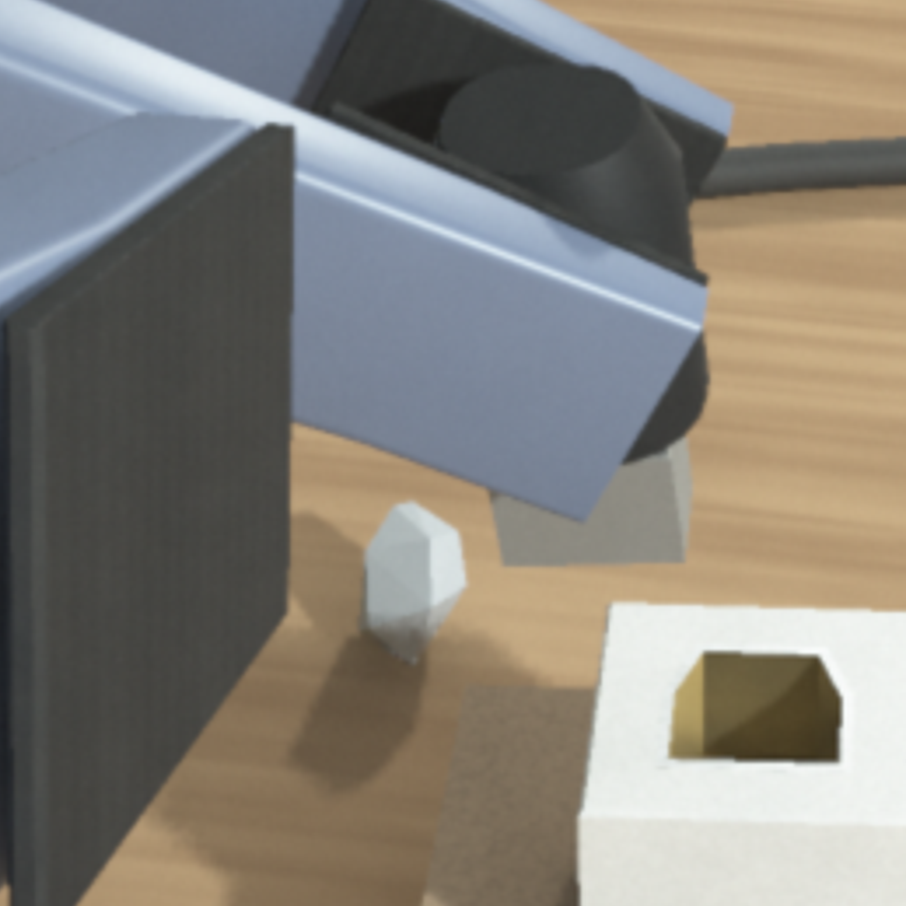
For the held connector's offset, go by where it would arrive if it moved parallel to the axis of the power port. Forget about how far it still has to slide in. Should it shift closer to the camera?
No

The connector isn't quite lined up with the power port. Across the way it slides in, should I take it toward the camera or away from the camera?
away

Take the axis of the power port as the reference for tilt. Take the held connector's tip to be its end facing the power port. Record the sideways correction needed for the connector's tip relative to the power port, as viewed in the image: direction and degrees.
Left, 5.8°

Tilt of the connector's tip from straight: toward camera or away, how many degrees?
Away, 8.5°

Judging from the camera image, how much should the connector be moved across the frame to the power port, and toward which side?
12.6 mm toward the right
